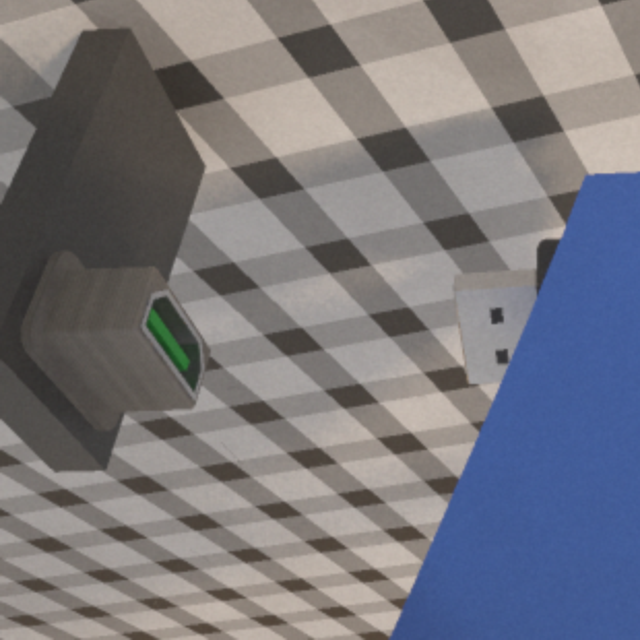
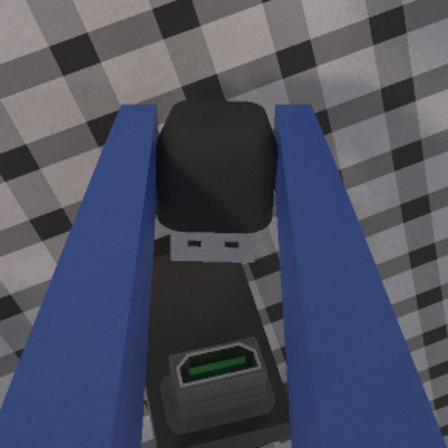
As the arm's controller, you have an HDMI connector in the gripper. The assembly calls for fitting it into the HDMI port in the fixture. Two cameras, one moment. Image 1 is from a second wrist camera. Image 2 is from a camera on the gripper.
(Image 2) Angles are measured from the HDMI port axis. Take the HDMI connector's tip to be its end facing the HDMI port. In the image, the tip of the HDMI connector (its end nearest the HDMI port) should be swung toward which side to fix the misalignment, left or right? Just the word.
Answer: right
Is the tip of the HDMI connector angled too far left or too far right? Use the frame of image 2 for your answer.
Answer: Too far left
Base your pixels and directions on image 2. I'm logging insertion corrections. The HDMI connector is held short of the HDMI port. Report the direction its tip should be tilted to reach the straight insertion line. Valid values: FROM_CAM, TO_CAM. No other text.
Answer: FROM_CAM
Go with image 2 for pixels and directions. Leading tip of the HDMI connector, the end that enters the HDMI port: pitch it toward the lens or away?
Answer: Away
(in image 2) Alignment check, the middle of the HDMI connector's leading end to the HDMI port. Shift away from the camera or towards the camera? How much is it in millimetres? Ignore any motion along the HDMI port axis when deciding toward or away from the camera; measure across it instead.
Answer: away, 0.2 mm
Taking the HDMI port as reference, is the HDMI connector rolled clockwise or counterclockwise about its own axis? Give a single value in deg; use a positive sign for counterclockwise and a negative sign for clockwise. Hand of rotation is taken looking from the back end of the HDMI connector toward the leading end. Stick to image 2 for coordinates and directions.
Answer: -14
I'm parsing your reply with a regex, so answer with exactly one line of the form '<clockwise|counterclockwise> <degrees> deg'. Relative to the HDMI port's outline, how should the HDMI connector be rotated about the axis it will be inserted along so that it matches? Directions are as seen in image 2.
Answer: counterclockwise 14 deg
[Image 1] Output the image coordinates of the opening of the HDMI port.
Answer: [176, 340]
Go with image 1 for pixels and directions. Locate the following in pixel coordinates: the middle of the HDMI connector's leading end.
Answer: [461, 324]
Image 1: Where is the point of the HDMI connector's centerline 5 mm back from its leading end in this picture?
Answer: [506, 321]
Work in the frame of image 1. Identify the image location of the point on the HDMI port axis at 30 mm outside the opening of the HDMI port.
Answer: [441, 331]
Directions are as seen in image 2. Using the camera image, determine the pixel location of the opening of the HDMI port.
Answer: [217, 363]
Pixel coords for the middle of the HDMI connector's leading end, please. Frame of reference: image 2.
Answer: [212, 252]
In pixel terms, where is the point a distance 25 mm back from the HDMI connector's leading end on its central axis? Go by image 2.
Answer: [217, 135]
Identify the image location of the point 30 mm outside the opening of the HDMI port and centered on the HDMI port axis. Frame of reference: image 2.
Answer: [218, 261]
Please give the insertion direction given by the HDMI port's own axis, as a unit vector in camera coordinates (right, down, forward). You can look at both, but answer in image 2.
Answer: [0.00, 0.82, 0.57]
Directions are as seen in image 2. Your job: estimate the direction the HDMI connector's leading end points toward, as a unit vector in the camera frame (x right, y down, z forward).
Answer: [-0.04, 0.87, 0.50]
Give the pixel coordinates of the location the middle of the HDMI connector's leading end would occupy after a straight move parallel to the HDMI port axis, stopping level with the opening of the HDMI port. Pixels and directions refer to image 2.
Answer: [212, 363]
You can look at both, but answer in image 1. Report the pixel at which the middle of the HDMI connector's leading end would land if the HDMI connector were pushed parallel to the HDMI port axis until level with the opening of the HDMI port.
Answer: [173, 334]
